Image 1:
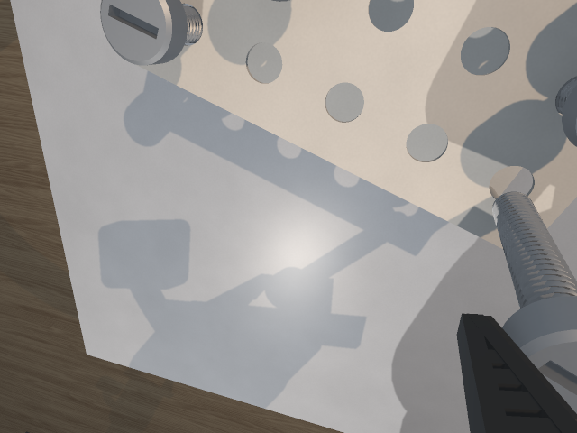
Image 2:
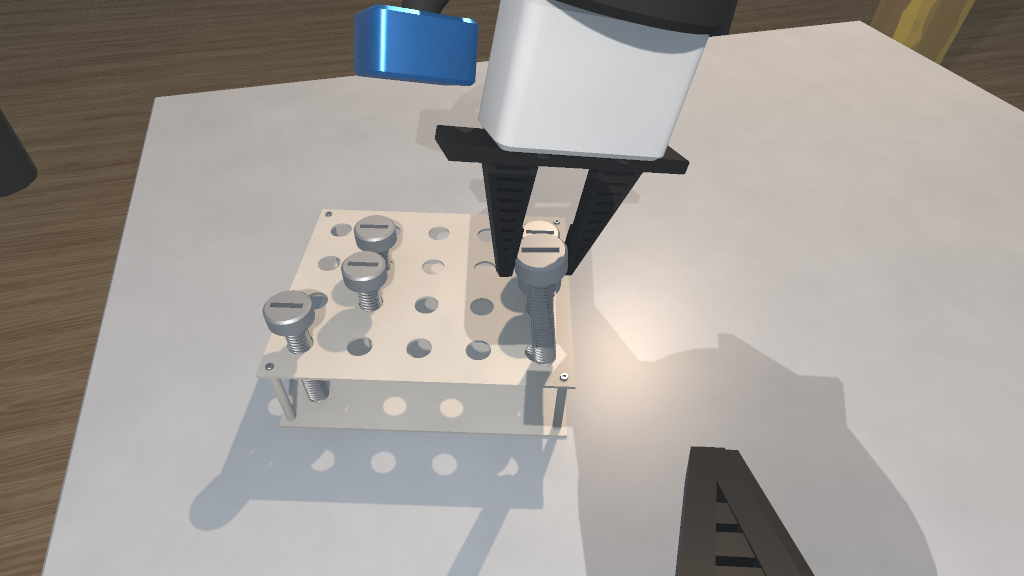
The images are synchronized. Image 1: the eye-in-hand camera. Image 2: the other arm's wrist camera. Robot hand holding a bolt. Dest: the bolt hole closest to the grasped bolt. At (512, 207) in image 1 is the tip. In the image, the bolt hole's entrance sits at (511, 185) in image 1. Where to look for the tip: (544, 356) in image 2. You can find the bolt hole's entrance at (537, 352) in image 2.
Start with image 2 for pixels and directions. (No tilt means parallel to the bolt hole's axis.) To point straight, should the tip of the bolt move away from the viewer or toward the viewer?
toward
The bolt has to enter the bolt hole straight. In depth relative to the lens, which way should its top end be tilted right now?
Away from the lens
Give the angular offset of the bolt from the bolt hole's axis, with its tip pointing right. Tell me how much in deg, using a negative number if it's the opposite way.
5
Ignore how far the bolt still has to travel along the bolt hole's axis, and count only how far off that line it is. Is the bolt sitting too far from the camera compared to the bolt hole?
No
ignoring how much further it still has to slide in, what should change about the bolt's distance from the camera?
make it farther
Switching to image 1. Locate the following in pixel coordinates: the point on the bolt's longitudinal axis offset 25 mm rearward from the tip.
(526, 243)
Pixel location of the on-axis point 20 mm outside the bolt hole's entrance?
(530, 209)
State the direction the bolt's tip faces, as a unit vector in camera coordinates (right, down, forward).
[0.35, -0.39, 0.85]
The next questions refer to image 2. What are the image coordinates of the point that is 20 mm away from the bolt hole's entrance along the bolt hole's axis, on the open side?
(539, 326)
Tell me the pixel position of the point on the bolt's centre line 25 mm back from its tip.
(543, 325)
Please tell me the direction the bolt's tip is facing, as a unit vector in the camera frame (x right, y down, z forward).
[0.06, 0.68, 0.73]
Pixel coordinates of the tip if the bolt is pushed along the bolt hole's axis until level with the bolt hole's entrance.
(544, 361)
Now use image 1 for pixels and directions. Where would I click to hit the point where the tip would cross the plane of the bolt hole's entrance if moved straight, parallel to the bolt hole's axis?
(509, 203)
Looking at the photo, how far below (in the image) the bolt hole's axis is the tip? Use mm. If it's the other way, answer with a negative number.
6.5
